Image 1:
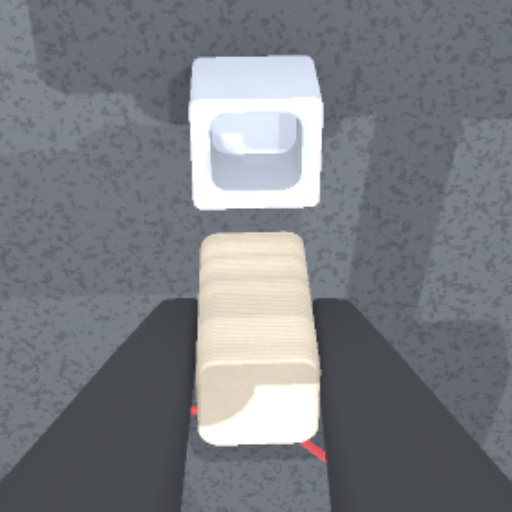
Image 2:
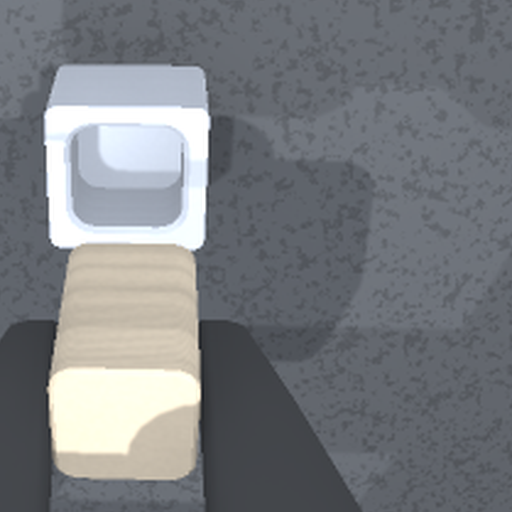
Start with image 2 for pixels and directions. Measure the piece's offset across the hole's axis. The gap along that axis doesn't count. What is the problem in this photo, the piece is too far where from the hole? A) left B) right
B

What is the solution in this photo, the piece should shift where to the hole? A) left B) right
A

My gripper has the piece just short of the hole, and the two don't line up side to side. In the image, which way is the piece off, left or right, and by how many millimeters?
Right, 1.7 mm
